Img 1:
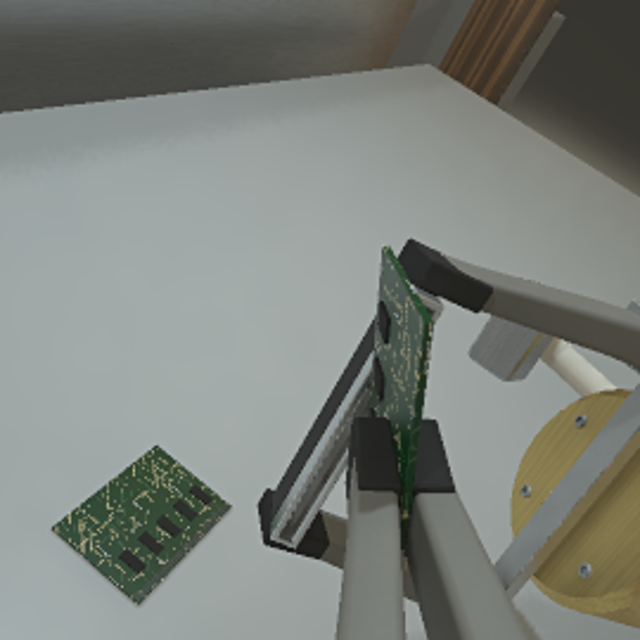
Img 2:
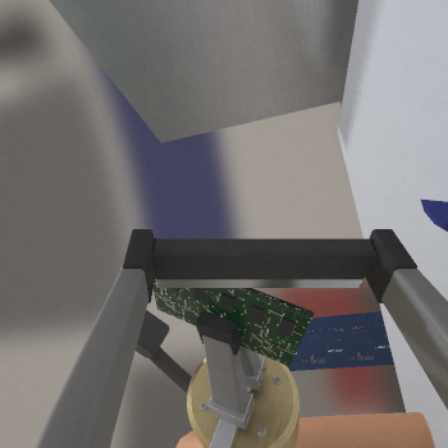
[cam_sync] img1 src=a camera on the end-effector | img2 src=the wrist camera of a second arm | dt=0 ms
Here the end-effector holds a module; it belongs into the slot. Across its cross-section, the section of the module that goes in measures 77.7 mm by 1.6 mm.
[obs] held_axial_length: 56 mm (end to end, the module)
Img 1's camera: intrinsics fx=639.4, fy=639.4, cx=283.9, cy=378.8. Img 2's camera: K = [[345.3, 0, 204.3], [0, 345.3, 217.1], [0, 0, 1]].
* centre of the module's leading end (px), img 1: (372, 391)
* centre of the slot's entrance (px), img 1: (349, 433)
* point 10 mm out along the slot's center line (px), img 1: (352, 452)
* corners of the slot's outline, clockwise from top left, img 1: (419, 304), (432, 311), (291, 541), (279, 536)
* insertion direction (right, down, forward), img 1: [0.02, -0.42, 0.91]
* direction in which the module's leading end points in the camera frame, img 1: [0.02, -0.42, 0.91]
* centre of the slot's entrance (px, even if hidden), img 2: (256, 280)
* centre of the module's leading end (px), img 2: (223, 278)
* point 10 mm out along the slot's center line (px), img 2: (254, 292)
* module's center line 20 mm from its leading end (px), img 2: (222, 302)
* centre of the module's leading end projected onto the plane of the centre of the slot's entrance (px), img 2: (223, 278)
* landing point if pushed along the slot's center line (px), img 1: (372, 391)
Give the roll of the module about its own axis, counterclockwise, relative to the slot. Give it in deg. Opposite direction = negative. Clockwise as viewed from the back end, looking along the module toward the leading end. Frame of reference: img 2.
25
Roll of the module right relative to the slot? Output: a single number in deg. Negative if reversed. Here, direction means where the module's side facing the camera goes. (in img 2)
-25
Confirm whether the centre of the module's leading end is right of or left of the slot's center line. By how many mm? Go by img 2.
14 mm left
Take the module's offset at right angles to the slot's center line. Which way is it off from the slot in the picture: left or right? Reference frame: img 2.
Left
